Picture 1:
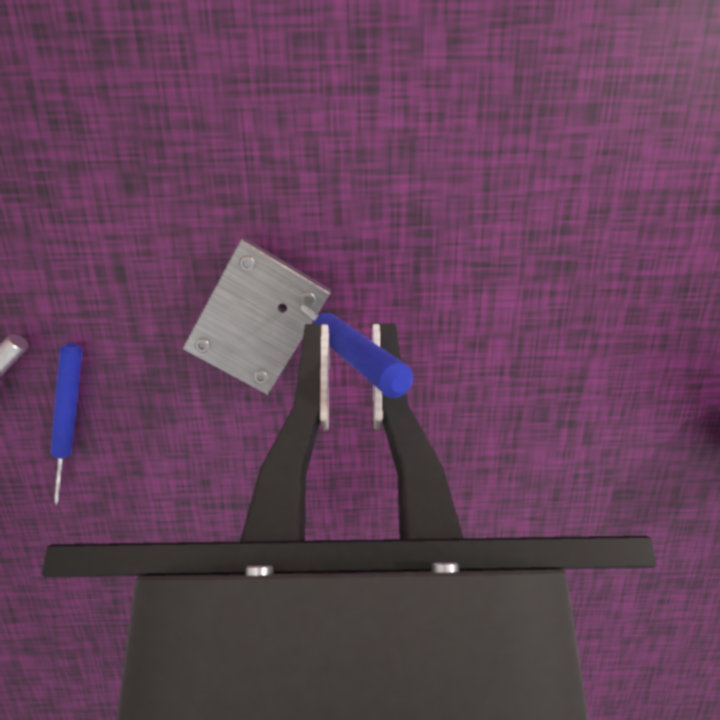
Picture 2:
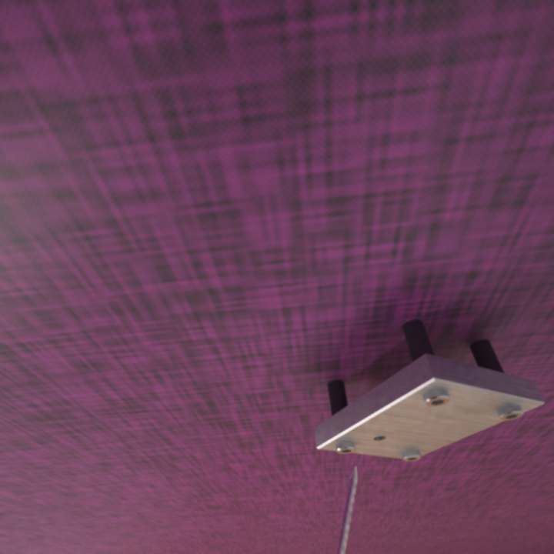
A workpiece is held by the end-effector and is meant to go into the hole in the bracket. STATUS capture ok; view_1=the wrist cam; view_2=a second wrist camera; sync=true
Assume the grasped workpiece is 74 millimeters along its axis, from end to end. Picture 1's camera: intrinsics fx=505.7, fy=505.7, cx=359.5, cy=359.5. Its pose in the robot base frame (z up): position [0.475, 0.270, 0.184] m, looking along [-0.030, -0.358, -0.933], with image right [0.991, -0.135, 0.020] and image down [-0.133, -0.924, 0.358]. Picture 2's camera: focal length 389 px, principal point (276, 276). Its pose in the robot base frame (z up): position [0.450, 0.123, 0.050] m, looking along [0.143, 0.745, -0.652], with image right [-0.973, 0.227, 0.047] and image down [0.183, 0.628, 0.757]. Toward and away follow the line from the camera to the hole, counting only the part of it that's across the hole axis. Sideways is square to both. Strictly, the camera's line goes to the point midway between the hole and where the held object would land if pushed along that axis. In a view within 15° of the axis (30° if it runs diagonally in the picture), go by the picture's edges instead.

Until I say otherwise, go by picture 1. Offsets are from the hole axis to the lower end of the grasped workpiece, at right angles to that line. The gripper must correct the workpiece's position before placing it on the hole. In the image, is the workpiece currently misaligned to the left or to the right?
To the right

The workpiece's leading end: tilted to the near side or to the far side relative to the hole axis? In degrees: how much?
Far side, 10.5°

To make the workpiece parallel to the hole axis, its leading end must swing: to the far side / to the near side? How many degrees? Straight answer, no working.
Near side, 10.5°

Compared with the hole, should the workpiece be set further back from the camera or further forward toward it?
Further back

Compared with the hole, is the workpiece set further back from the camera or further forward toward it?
Further forward

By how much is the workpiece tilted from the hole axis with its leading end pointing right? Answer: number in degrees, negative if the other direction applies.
-17.7
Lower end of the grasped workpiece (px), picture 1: (301, 306)
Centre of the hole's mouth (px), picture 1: (282, 308)
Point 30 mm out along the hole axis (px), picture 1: (269, 335)
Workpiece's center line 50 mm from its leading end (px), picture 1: (356, 349)
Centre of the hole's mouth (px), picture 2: (379, 438)
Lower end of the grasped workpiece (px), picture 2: (356, 466)
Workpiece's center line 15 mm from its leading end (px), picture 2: (344, 533)
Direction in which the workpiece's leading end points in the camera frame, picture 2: [0.30, -0.77, 0.57]
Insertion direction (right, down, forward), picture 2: [-0.05, -0.76, 0.65]
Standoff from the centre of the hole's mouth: 5.6 mm
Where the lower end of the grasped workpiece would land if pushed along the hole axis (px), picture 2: (352, 443)
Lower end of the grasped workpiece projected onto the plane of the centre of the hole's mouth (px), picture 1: (302, 302)
